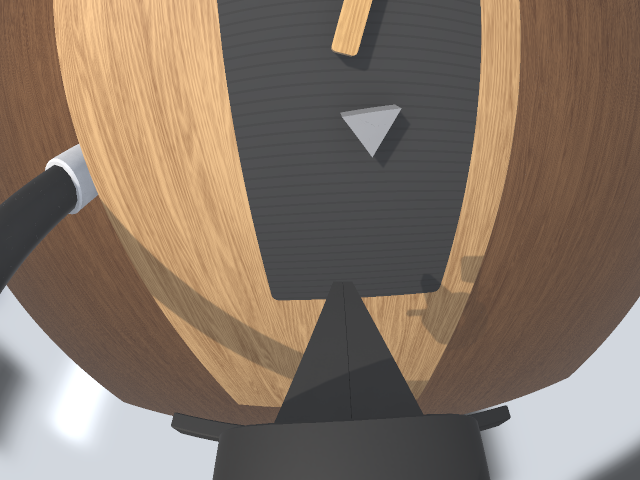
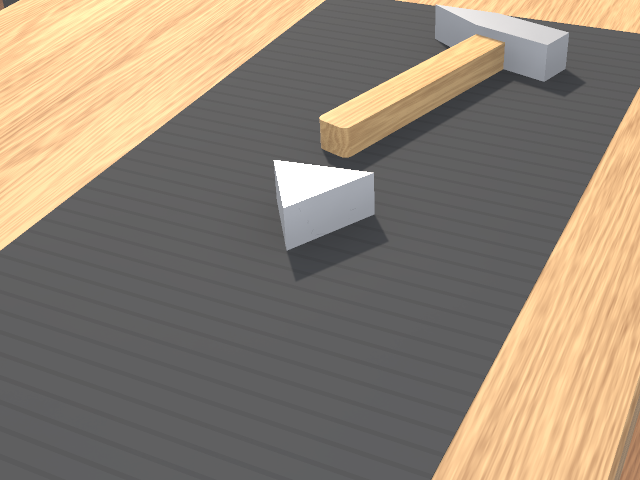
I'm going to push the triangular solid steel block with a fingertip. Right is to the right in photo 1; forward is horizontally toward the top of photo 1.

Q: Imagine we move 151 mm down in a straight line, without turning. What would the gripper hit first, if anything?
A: Nothing
